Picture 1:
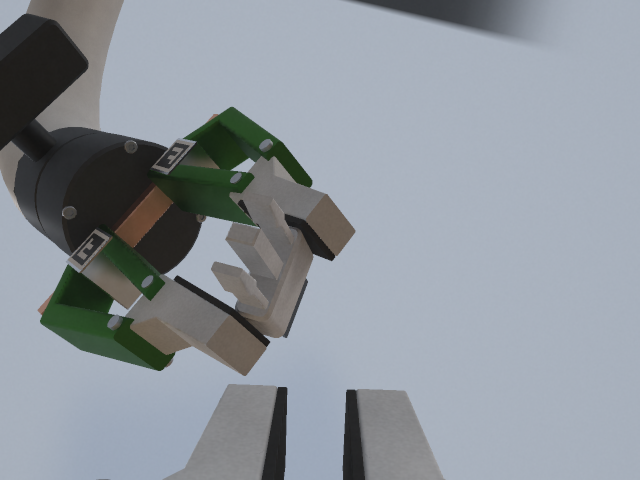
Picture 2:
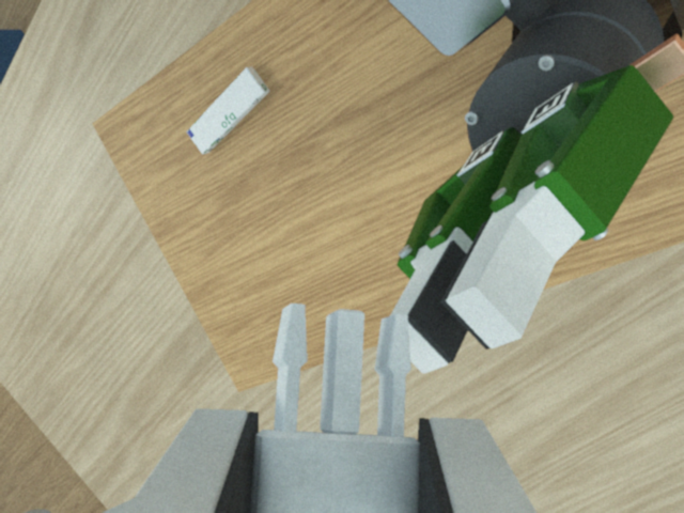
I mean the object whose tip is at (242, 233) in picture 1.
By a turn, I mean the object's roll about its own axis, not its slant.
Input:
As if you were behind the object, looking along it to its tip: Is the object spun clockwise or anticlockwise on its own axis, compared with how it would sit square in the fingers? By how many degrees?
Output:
17.2 degrees clockwise
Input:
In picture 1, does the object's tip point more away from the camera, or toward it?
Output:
Toward
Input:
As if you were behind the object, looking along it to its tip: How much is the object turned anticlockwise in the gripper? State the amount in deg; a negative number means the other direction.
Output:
-17.2
